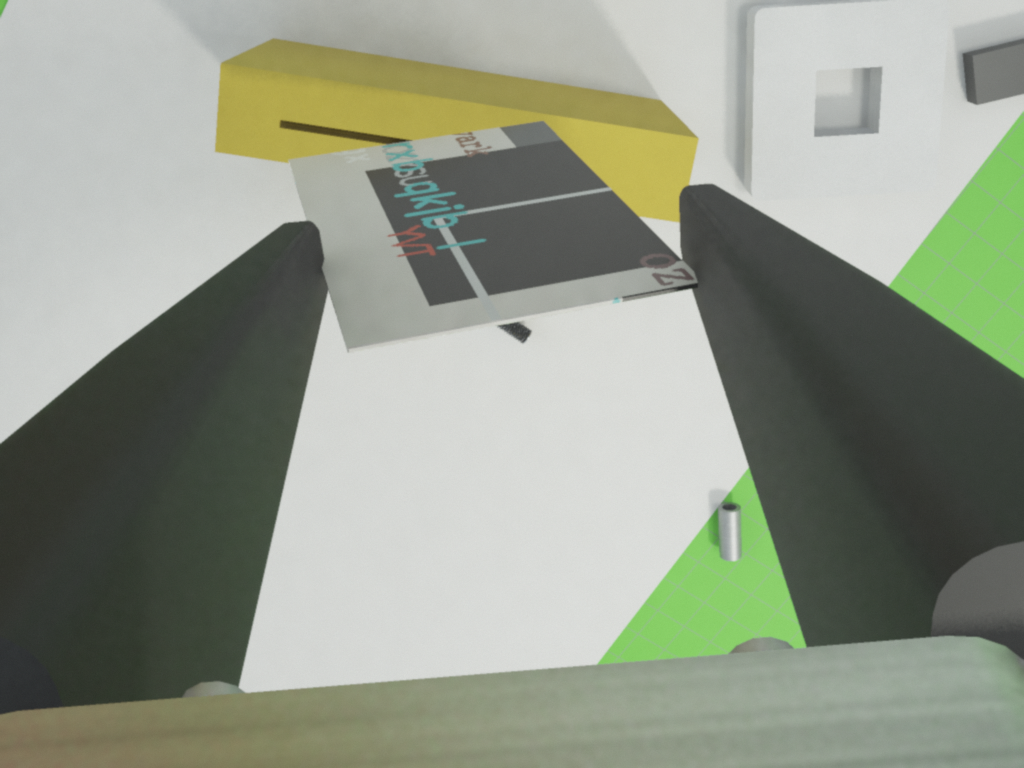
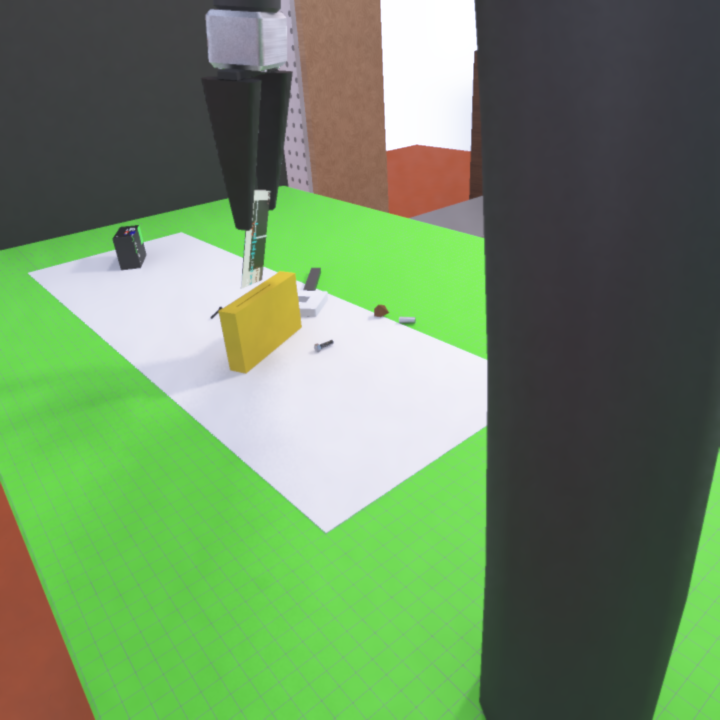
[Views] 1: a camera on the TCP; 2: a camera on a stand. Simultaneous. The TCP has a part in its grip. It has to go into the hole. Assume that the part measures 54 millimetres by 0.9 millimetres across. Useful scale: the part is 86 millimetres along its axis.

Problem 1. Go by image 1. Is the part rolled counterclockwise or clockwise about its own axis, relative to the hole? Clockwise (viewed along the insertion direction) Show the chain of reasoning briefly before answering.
Across its tip, its midline runs from (295, 160) to (536, 123)
Matched to the hole, that would run from (294, 130) to (535, 152)
So it's rolled about 14° counterclockwise
Answer: counterclockwise
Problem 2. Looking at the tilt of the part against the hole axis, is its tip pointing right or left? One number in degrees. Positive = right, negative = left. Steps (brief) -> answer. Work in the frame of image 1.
Tip at (418, 141)
50 mm back along its center line: (474, 228)
If it were straight, that would be at (399, 191)
The difference has a component of 72.8 px right
At about 5.9 px/mm, that's 72.8 / 5.9 = 12.3 mm
Its back end leans asin(12.3 / 50) = 14° that way, so its tip points left
Answer: -14
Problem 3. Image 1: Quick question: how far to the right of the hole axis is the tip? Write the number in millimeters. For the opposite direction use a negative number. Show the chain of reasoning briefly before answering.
Tip at (418, 141), hole at (406, 143)
Gap along the axis ≈ 9.6 mm
Pushed straight in, it lands at (421, 134)
Its miss has a component of 15.0 px right
Scale that way ≈ 4.64 px/mm
Offset = 15.0 / 4.64 = 3.2 mm
Answer: 3.2
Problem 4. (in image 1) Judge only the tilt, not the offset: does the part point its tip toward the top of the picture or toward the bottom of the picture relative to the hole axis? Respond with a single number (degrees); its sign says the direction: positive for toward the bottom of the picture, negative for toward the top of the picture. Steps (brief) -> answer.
Tip at (418, 141)
50 mm back along its center line: (474, 228)
If it were straight, that would be at (399, 191)
The difference has a component of 39.5 px toward the bottom of the picture
At about 5.82 px/mm, that's 39.5 / 5.82 = 6.8 mm
Its back end leans asin(6.8 / 50) = 8° that way, so its tip points toward the top of the picture
Answer: -8
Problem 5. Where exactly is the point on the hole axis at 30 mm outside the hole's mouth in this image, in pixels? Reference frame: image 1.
(395, 169)
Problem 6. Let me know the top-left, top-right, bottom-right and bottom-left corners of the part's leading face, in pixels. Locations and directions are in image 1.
(295, 158), (536, 121), (536, 125), (295, 162)
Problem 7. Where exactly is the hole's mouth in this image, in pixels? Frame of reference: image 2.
(253, 295)
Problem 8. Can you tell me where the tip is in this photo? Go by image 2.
(251, 284)
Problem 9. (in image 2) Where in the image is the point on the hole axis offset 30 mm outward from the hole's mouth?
(249, 265)
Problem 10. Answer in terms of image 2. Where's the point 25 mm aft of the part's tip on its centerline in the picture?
(254, 258)
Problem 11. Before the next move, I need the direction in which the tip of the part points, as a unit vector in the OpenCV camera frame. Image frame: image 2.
[-0.14, 0.94, 0.31]
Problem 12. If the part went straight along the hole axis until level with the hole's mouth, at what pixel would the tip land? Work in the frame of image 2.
(253, 293)
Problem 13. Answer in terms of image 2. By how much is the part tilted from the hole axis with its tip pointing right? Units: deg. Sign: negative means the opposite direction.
-14
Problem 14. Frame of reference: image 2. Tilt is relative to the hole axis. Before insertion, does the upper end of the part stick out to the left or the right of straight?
right
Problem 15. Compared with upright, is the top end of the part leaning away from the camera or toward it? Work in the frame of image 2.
away
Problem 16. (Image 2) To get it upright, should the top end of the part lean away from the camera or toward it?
toward
